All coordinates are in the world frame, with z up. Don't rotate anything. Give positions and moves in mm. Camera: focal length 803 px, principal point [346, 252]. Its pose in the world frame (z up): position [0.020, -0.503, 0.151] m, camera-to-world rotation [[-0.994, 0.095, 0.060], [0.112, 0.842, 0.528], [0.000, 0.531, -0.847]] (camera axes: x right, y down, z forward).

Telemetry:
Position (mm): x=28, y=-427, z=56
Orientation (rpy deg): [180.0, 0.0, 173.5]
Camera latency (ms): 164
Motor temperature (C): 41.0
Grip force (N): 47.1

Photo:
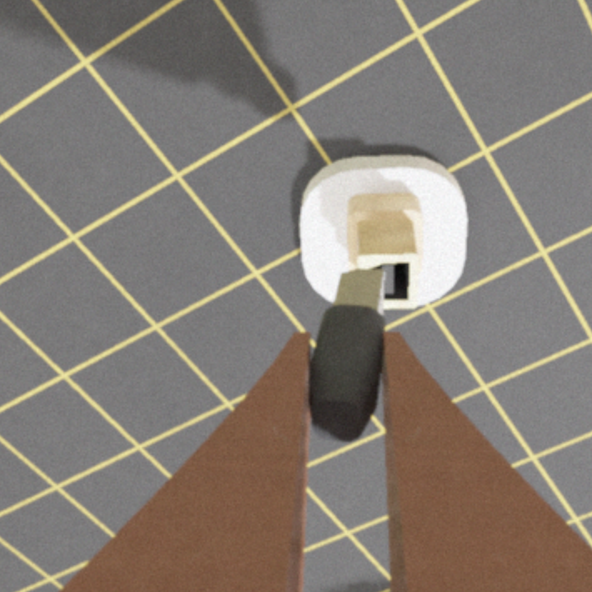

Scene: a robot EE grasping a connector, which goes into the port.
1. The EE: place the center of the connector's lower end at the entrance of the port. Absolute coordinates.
x=24, y=-418, z=43

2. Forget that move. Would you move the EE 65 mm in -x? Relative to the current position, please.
x=-65, y=0, z=0
